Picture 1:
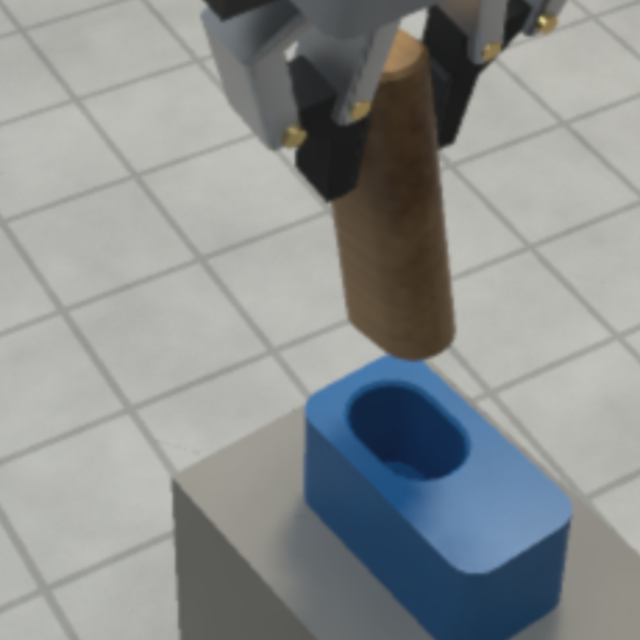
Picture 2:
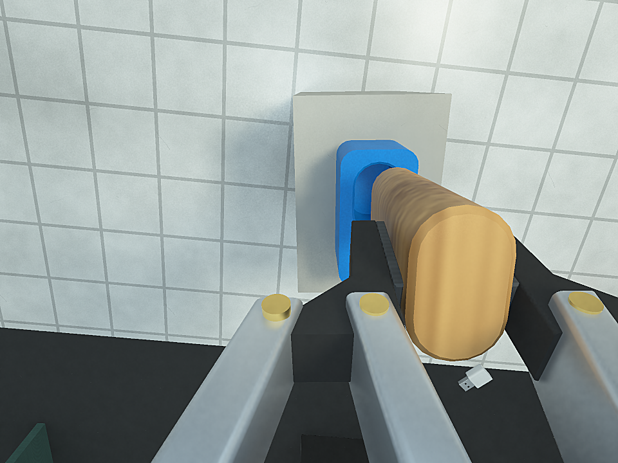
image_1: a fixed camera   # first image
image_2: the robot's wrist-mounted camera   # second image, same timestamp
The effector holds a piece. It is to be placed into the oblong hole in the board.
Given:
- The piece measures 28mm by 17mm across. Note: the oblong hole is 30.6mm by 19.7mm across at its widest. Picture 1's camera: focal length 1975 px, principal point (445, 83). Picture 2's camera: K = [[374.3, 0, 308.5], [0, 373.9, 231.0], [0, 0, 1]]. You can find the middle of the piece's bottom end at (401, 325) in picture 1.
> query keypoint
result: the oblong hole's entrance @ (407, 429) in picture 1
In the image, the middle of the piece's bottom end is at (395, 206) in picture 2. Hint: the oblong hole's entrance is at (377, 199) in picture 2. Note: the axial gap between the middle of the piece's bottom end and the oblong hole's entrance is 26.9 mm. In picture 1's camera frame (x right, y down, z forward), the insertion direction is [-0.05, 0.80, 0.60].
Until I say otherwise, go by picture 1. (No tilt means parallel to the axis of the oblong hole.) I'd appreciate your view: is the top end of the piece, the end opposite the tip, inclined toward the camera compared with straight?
No
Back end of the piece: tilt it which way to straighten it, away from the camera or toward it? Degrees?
Toward the camera, 3°
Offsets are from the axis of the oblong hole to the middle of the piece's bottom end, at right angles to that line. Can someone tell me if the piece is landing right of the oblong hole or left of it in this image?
It's landing left of it.
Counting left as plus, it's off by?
2.4 mm
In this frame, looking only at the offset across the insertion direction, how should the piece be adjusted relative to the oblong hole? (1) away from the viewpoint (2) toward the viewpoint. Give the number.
2
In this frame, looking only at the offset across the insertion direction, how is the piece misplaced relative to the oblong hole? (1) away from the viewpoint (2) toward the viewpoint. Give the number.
1
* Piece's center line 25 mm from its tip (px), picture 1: (390, 236)
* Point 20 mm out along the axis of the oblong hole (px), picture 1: (410, 365)
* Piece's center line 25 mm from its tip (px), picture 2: (407, 222)
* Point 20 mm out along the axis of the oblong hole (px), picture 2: (386, 214)
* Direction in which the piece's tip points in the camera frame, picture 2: [0.08, -0.25, 0.97]
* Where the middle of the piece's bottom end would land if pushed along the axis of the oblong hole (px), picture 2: (381, 187)
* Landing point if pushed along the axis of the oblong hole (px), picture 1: (397, 411)
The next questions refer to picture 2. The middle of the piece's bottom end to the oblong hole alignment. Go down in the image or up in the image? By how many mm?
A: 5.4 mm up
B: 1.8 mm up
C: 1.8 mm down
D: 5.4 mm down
D
